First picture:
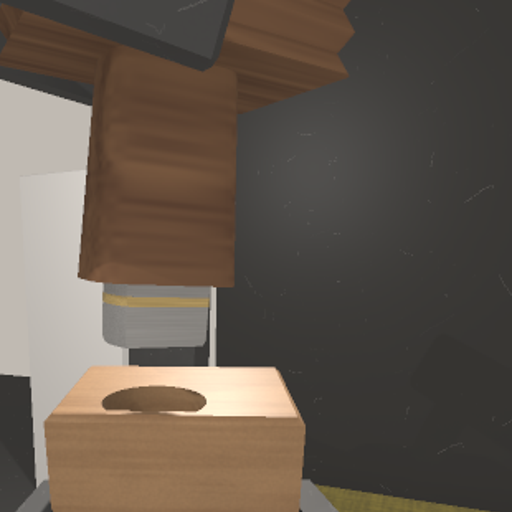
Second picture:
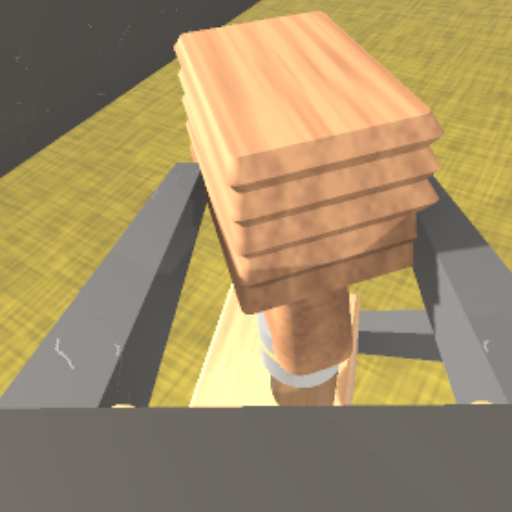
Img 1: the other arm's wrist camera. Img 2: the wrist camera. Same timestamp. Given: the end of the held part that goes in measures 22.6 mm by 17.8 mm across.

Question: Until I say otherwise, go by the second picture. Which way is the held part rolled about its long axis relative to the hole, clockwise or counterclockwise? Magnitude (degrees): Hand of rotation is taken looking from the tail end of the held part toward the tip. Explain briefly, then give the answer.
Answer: Across its tip, its midline runs from [273, 359] to [332, 340]
Matched to the hole, that would run from [272, 345] to [334, 354]
So it's rolled about 30° counterclockwise
Final answer: 30 deg counterclockwise
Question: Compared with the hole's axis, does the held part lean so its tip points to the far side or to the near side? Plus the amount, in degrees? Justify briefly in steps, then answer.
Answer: If it were straight, the held part would be seen about 33° from end-on
It's seen about 37° from end-on
Its tail end leans 37 - 33 = 4° to the far side, so its tip points to the near side
Final answer: 4 deg to the near side
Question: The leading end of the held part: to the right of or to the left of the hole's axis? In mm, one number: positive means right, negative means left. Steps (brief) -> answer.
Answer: Tip at [303, 350], hole at [312, 379]
Gap along the axis ≈ 12.8 mm
Pushed straight in, it lands at [303, 378]
Its miss has a component of 8.7 px left
Scale that way ≈ 3.6 px/mm
Offset = 8.7 / 3.6 = 2.4 mm
Final answer: -2.4
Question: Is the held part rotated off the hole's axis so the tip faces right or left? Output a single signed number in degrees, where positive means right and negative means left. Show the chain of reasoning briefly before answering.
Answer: Tip at [303, 350]
50 mm back along its center line: [294, 202]
If it were straight, that would be at [301, 213]
The difference has a component of 6.8 px left
At about 4.44 px/mm, that's 6.8 / 4.44 = 1.5 mm
Its tail end leans asin(1.5 / 50) = 2° that way, so its tip points right
Final answer: 2
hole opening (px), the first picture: [154, 400]
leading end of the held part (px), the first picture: [154, 342]
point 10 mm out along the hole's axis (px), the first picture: [153, 357]
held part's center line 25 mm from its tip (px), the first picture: [160, 222]
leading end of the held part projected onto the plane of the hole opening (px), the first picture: [155, 397]
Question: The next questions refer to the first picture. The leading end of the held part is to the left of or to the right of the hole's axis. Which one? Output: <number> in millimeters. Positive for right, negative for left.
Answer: 0.2
